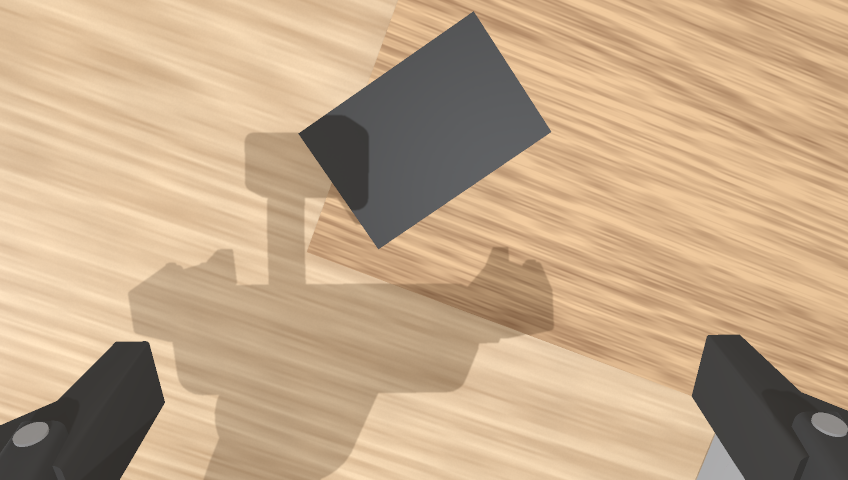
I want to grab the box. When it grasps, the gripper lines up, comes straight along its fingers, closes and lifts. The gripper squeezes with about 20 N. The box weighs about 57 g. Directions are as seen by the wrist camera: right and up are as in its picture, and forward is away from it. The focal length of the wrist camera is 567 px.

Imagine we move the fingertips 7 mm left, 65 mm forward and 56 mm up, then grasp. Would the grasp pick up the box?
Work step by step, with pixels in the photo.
Open fingertips: [233, 146] and [578, 143]
Their height above the table: 77 mm
Way in: clear.
The fingers overlap it by 16 mm from their tips.
Width at the pads: 73 mm
Once gripped, the pads press on it head-on.
Weight: about 57 g
Center of mass: [424, 143]
The pads can hold that.
Answer: Yes.

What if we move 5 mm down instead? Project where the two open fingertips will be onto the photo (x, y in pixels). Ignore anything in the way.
[157, 399] and [698, 392]

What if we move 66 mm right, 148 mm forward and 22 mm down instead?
[452, 345] and [687, 342]

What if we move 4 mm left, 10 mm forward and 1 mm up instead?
[159, 357] and [657, 351]

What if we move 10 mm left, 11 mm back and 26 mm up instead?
[72, 243] and [670, 237]

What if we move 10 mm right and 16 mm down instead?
[208, 452] and [749, 445]

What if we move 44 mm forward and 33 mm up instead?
[231, 218] and [623, 214]
